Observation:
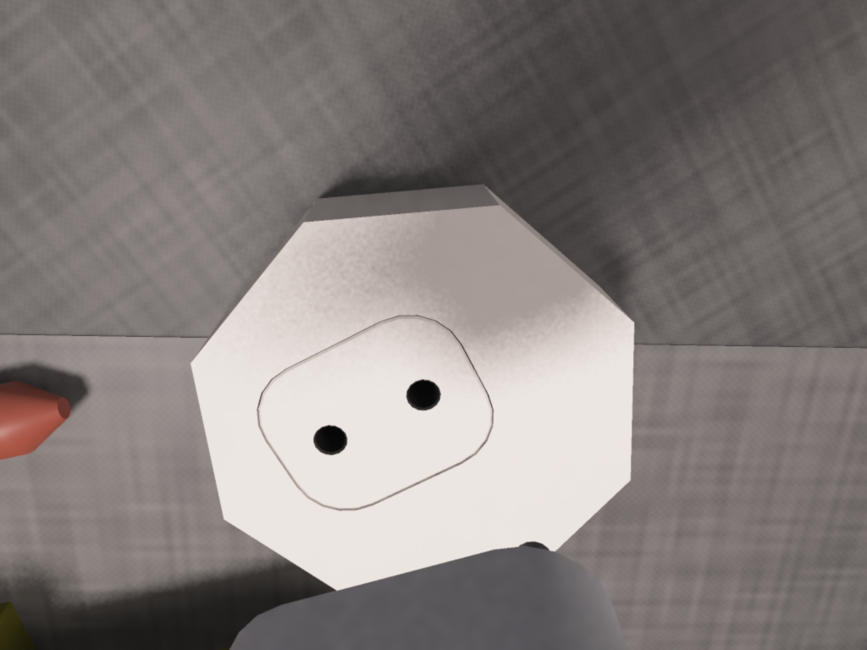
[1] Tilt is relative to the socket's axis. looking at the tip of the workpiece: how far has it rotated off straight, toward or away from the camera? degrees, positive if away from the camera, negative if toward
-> +8°
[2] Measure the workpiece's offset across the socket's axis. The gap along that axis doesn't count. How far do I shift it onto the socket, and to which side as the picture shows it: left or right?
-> 9.3 mm to the left
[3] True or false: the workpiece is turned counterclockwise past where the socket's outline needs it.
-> False
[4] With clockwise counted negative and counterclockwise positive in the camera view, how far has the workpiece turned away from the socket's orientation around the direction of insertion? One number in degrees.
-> -8°
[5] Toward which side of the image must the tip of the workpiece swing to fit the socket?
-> Left
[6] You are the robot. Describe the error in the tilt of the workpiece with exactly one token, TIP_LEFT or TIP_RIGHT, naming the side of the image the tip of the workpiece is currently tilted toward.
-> TIP_RIGHT
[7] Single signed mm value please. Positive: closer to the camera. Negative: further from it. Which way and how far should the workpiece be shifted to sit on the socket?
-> -5.6
